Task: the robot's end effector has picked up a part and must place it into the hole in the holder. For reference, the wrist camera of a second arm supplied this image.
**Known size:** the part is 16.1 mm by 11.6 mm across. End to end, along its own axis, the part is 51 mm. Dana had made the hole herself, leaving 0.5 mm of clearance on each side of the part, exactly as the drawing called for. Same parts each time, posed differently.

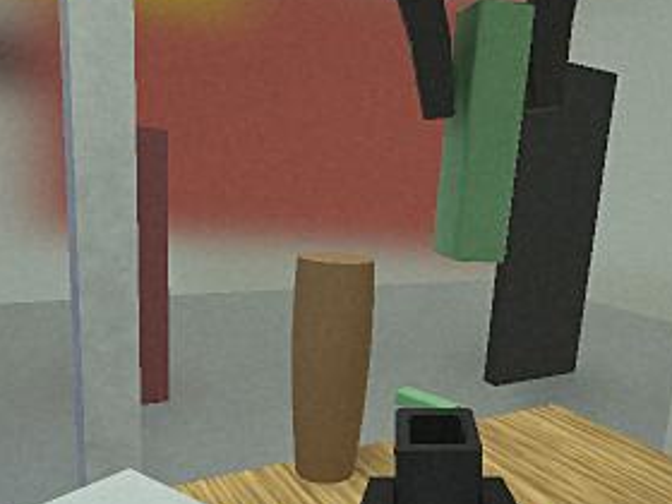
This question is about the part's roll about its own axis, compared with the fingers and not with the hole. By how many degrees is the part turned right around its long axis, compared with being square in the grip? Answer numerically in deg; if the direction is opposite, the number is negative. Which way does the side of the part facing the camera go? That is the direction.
15
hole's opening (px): [436, 426]
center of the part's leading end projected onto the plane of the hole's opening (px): [462, 424]

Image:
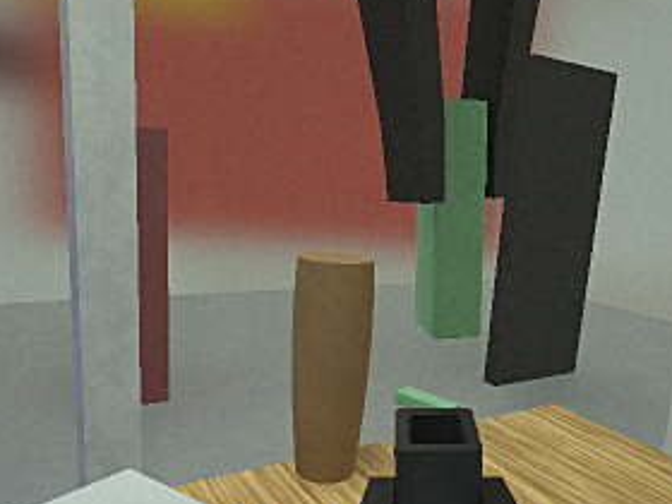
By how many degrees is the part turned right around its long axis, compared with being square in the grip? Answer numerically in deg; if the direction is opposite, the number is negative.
-31
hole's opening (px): [436, 426]
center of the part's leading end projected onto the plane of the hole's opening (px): [445, 416]

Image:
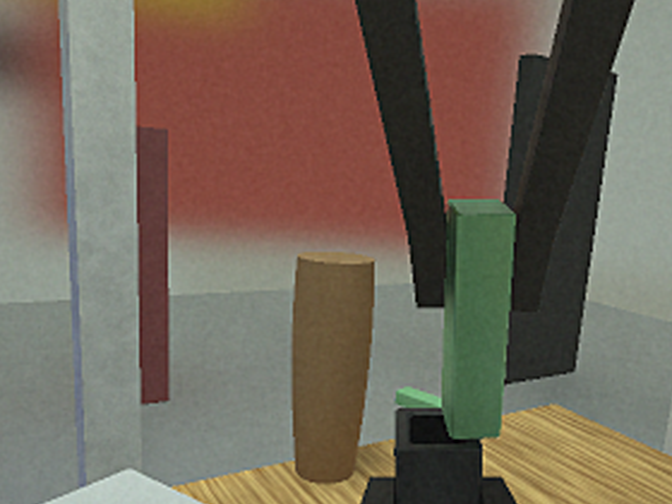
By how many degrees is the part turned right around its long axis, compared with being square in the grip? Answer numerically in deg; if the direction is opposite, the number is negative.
9
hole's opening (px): [436, 426]
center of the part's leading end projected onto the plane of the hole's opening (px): [469, 425]

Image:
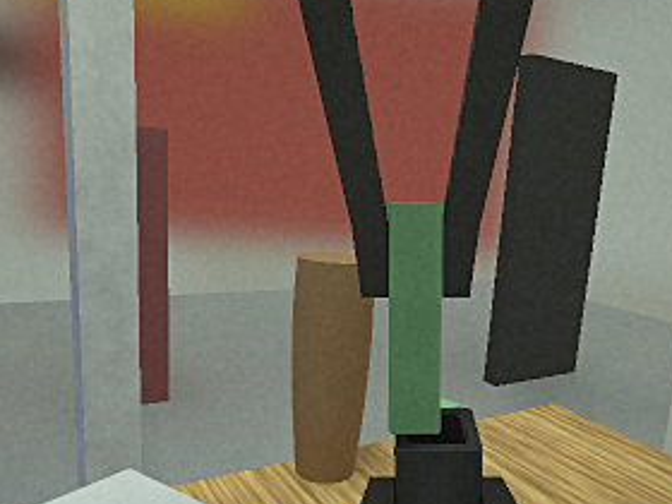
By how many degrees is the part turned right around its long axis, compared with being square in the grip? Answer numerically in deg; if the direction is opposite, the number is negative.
0
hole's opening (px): [436, 426]
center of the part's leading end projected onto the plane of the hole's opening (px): [413, 427]

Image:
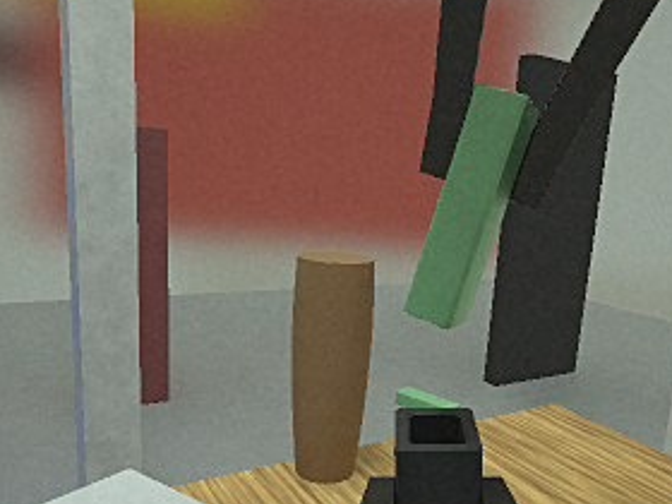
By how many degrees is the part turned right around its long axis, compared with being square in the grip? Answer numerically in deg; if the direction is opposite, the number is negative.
-15
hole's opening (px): [436, 426]
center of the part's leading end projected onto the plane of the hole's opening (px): [434, 420]
